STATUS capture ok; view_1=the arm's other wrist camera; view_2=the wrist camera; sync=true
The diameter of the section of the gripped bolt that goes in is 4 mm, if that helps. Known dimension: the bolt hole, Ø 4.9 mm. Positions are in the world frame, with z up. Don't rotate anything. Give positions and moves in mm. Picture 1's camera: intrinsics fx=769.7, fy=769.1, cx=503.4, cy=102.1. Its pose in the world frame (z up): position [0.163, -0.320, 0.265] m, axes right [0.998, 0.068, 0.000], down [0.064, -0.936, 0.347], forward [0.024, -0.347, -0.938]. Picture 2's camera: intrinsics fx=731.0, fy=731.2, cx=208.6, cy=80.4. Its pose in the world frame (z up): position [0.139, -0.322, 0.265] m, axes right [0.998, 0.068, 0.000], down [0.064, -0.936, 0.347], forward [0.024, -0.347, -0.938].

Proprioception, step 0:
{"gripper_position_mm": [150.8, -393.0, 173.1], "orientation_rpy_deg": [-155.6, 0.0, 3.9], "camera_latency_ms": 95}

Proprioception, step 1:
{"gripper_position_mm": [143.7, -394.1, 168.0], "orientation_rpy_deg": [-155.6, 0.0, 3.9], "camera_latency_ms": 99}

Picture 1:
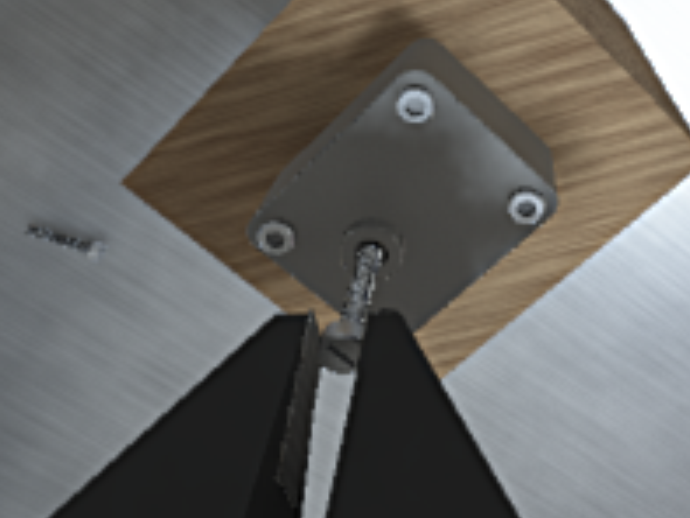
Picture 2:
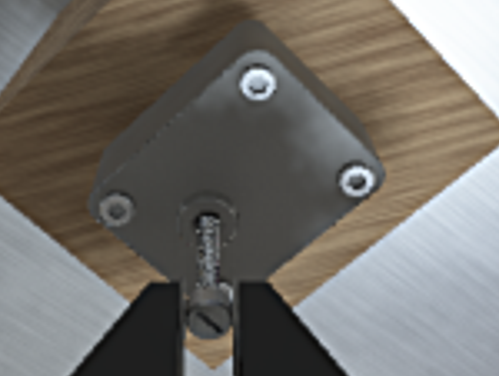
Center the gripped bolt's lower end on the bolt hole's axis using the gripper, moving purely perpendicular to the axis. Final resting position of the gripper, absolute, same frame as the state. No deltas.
[143.6, -394.4, 168.0]
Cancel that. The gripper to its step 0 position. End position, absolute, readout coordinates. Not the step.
[150.8, -393.0, 173.1]
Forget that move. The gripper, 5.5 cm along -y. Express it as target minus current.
[0.0, -55.0, 0.0]
